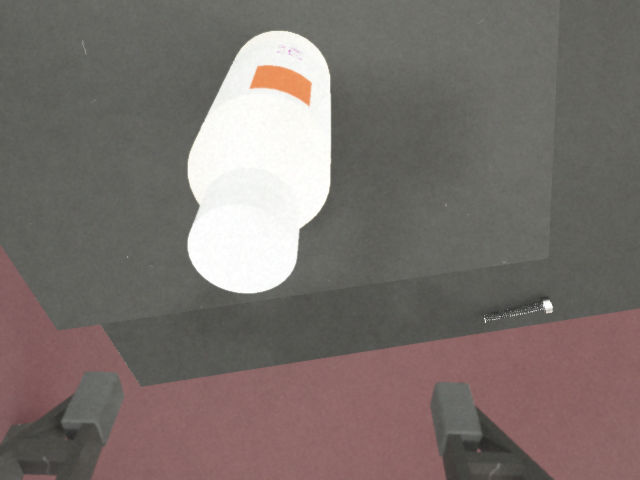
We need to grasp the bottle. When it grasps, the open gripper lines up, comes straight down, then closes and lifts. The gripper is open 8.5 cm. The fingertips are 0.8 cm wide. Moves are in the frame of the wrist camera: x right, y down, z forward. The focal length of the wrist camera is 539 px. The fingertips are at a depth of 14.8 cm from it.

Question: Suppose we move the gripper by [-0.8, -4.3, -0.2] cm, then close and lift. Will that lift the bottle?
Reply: Yes.

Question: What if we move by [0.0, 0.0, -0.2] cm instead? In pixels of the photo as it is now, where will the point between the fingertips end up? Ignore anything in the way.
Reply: [275, 391]

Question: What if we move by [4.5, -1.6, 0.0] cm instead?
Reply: [442, 331]

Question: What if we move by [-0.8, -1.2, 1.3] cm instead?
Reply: [254, 337]
